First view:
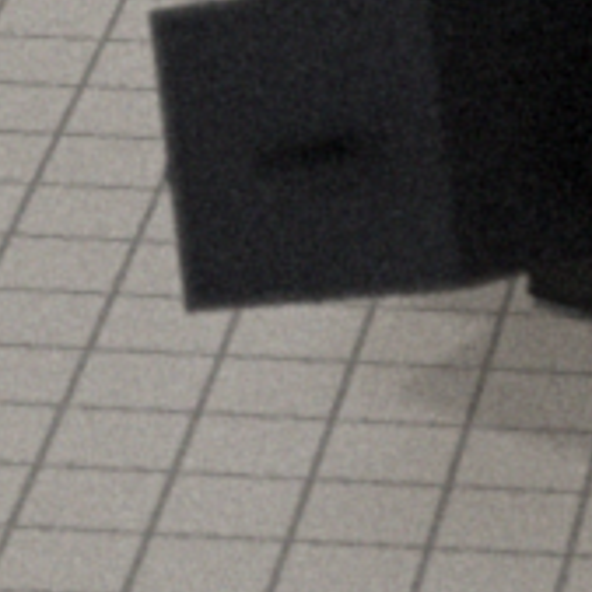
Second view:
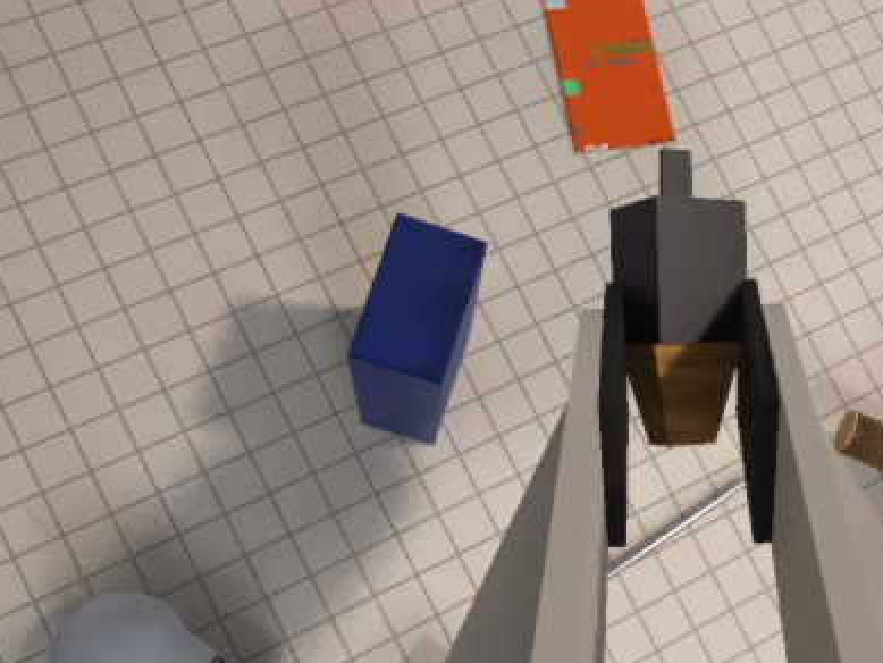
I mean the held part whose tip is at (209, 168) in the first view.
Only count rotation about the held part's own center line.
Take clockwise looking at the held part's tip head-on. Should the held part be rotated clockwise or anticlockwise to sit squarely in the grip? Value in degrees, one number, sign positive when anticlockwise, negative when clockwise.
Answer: -30

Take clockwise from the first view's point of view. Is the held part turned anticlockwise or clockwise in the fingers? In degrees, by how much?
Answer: Anticlockwise, 30°

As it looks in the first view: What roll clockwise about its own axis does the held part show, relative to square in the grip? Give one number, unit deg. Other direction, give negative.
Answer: -30

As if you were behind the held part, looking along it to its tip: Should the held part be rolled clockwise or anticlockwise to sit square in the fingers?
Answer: Anticlockwise
